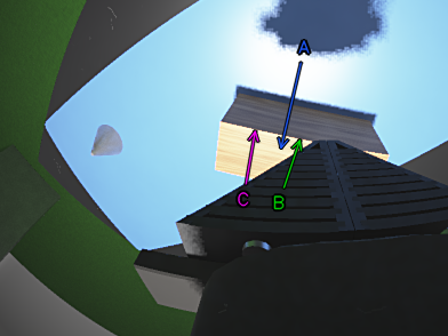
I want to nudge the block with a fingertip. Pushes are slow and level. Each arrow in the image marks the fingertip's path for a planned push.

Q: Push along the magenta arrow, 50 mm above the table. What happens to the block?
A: It slides, and turns clockwise by about 35° (seen from above).

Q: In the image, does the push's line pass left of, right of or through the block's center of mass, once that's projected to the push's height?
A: Left of it

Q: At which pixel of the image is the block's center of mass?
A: [300, 144]

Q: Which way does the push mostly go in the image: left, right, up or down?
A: up

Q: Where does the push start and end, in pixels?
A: From [246, 184] to [255, 131]
